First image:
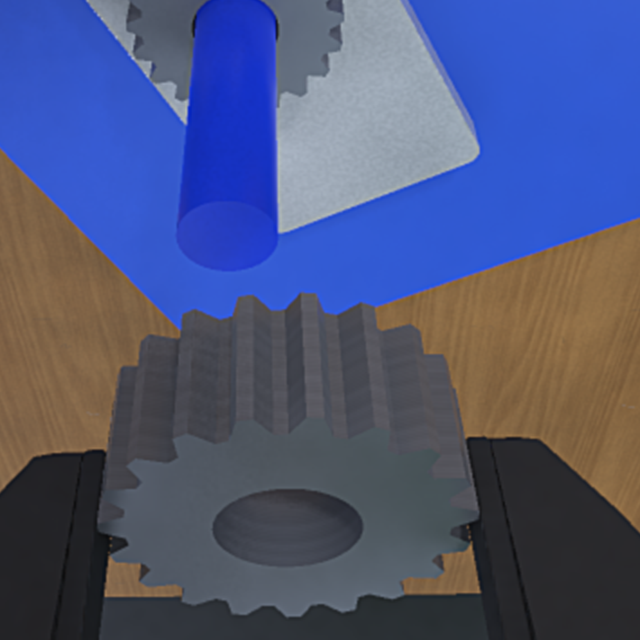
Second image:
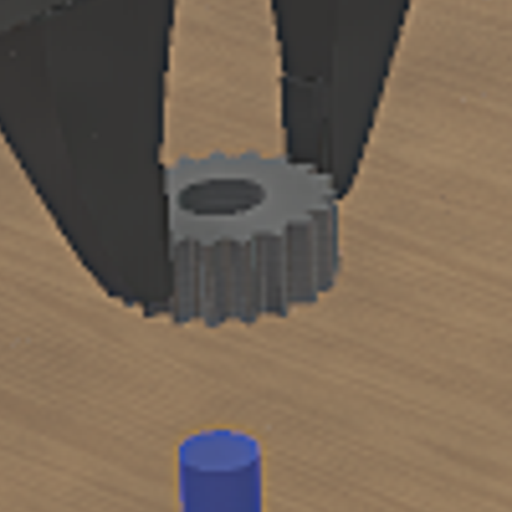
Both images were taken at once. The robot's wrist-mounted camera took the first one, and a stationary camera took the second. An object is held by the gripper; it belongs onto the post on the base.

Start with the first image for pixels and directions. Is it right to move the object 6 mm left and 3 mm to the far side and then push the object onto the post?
No. Swing the object's tail end 2° to the far side, pivoting on its leading end. Then make that move, and slide it straight on.
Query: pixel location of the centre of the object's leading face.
[284, 407]
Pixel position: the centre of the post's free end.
[227, 237]
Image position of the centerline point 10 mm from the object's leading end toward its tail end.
[286, 499]
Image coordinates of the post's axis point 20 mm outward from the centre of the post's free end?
[221, 375]
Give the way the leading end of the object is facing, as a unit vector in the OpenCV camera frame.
[-0.01, -0.65, 0.76]
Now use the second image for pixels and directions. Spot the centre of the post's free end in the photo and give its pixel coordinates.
[218, 451]
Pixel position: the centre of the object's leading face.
[227, 277]
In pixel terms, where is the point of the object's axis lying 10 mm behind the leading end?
[222, 215]
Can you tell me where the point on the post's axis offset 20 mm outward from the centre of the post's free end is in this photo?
[213, 333]
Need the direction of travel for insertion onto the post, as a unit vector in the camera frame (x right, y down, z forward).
[0.07, 0.86, 0.51]
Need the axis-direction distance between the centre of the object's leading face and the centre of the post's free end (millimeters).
26 mm
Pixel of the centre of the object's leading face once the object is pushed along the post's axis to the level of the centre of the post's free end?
[233, 428]
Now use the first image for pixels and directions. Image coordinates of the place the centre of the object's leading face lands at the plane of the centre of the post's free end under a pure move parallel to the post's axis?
[281, 220]
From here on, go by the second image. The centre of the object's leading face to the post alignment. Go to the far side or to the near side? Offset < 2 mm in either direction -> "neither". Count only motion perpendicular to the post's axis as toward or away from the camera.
near side
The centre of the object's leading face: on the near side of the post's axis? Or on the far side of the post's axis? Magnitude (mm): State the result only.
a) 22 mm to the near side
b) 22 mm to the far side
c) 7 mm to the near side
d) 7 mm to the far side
d
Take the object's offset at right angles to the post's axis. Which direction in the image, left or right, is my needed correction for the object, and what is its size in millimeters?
Left, 2 mm
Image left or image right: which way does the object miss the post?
Image right
